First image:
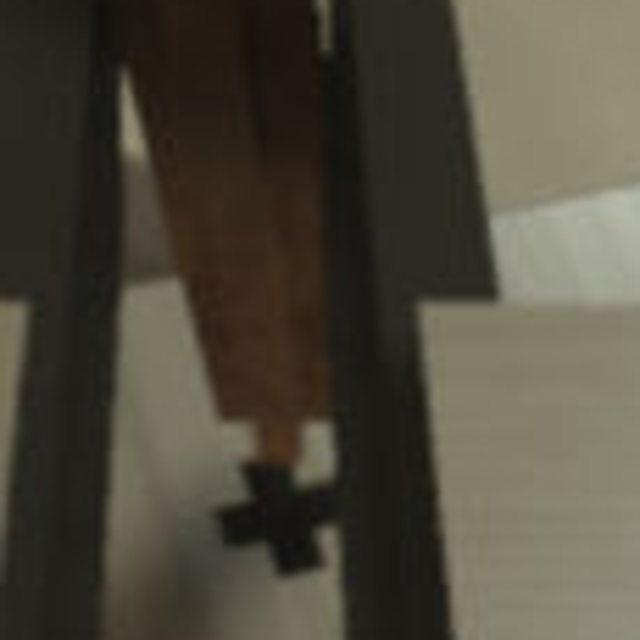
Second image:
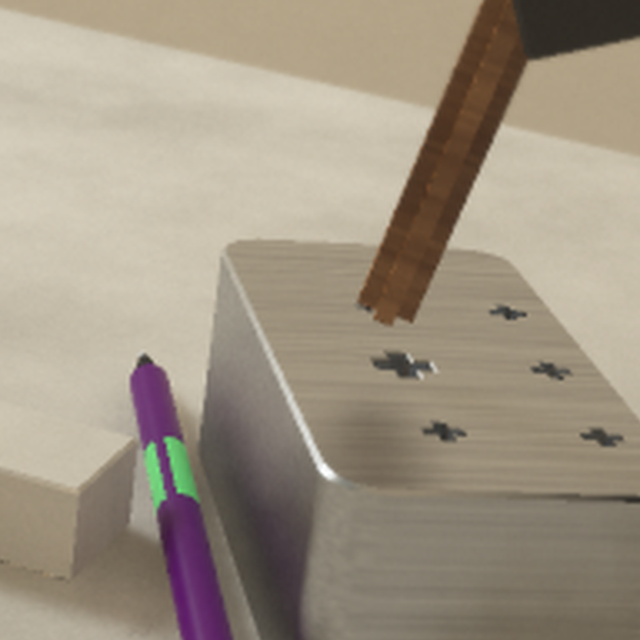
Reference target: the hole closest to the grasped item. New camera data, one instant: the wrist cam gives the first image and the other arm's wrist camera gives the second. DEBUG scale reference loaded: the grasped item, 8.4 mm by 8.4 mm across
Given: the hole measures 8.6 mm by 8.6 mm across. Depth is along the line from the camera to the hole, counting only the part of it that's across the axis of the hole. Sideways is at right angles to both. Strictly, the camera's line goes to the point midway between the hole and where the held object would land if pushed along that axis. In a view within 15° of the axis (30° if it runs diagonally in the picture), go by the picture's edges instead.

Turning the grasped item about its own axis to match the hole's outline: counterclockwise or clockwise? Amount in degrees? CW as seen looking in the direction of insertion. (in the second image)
Counterclockwise, 18.1°

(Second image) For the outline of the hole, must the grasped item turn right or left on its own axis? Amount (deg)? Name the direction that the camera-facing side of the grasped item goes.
Right, 18.1°

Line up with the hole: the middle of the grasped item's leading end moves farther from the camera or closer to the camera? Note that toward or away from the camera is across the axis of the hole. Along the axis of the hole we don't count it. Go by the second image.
Farther

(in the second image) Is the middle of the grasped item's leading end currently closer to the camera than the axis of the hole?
Yes

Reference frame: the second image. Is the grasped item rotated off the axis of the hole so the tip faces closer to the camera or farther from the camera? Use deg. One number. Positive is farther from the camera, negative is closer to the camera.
12.6

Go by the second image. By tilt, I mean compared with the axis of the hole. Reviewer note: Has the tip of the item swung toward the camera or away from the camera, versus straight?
The tip has swung 12.6° away from the camera.

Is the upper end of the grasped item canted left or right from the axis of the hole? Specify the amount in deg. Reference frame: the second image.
Right, 12.2°

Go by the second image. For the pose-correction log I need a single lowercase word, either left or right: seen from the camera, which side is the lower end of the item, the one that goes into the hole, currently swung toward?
left

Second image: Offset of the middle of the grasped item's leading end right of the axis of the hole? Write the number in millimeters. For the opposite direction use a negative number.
-3.8
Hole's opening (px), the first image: [281, 512]
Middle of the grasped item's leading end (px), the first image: [282, 403]
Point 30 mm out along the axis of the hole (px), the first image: [369, 296]
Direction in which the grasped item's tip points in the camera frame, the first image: [0.06, 0.39, 0.92]
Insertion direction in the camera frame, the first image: [-0.15, 0.58, 0.80]
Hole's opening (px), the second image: [403, 364]
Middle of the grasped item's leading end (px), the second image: [385, 309]
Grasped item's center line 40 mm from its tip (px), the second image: [487, 71]
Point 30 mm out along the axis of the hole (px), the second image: [435, 167]
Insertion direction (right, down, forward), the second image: [-0.10, 0.91, 0.40]
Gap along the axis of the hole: 8.6 mm
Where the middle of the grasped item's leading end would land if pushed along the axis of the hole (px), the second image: [376, 364]
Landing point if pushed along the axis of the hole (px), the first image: [260, 459]

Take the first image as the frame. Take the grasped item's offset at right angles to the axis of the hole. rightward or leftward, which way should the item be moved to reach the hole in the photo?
rightward

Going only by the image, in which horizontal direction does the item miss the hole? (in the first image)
Leftward
